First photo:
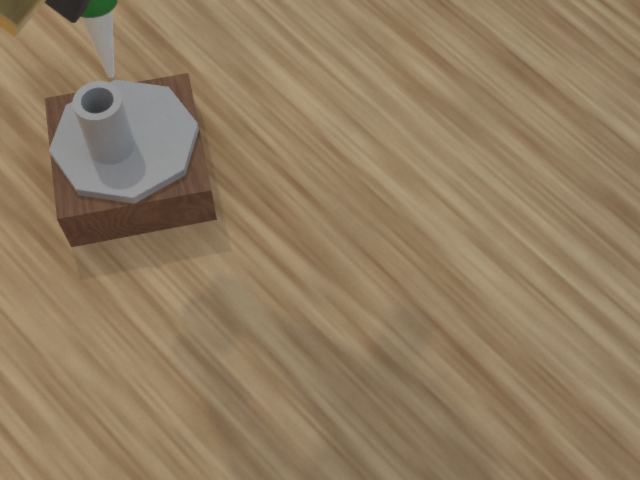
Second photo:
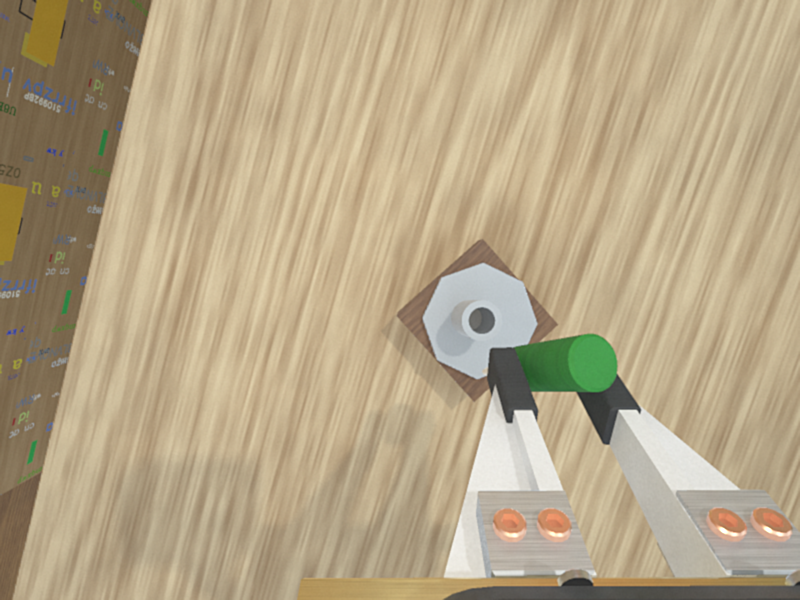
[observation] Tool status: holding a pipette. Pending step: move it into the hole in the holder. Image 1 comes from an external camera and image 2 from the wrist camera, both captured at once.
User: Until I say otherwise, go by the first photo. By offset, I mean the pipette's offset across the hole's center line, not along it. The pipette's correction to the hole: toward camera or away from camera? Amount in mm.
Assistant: Away from camera, 17.5 mm.
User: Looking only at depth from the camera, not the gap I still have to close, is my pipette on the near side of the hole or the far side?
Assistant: It's on the near side.
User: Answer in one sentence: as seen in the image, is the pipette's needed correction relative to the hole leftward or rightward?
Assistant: Its needed correction is leftward.
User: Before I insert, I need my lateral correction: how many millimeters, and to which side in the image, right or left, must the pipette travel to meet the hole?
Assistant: 7.0 mm, left
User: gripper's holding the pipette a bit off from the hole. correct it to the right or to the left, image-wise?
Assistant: to the left
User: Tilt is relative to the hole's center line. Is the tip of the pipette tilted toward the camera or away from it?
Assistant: toward
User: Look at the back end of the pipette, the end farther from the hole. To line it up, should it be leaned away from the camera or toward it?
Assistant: Toward it
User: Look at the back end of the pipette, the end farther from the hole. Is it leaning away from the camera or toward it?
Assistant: Away
